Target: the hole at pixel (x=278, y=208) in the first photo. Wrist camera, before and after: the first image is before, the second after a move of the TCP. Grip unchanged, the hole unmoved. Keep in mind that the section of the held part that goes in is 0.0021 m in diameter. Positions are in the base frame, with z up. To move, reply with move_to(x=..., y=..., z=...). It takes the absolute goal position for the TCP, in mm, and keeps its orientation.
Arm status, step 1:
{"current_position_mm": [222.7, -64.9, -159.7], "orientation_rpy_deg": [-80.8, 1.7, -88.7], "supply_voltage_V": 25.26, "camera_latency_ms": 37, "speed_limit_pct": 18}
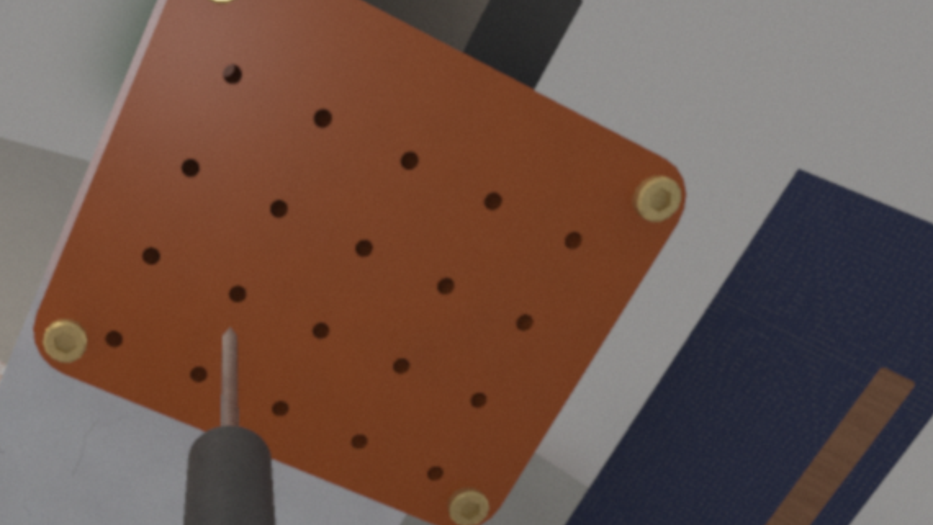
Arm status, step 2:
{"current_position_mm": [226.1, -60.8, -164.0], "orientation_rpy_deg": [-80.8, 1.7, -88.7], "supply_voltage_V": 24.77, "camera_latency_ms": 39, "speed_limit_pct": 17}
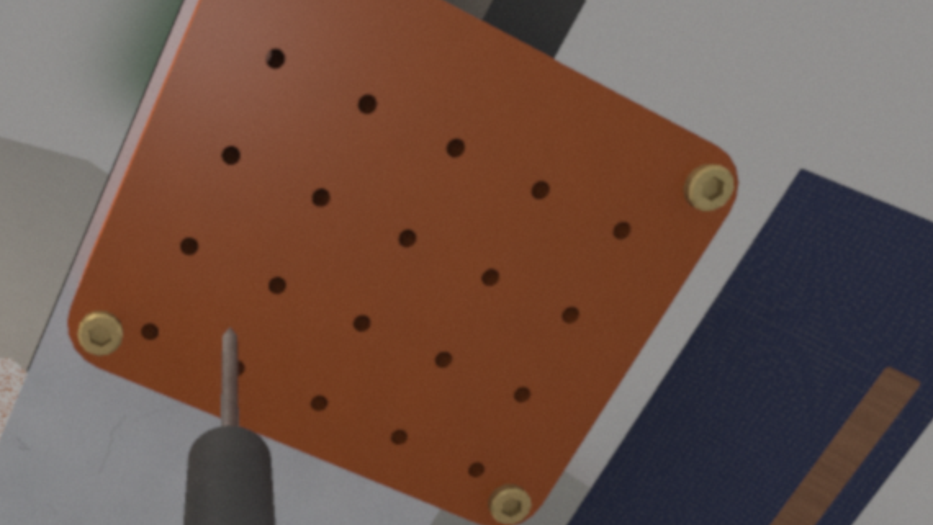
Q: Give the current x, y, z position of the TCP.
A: [226.1, -60.8, -164.0]

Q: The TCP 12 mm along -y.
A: move_to(x=226.1, y=-72.8, z=-164.0)

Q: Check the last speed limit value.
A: 17%
